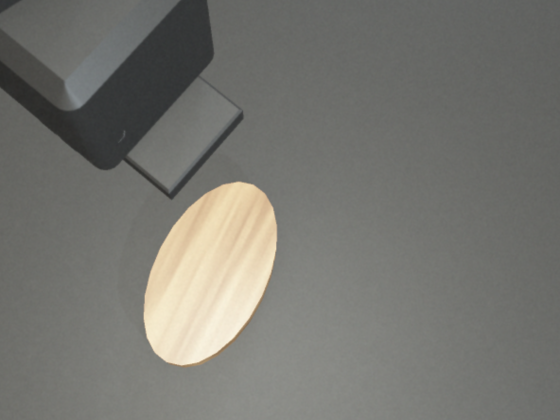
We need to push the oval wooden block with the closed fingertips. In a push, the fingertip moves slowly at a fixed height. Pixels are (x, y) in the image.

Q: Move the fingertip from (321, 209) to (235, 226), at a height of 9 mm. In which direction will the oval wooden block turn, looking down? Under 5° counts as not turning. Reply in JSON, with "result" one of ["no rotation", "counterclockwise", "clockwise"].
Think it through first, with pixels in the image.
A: In the image, it goes mostly left.
The center of mass is at (211, 274).
The push's line passes above the center of mass.
Pushing left, above the center of mass, turns it counterclockwise.
Answer: {"result": "counterclockwise"}
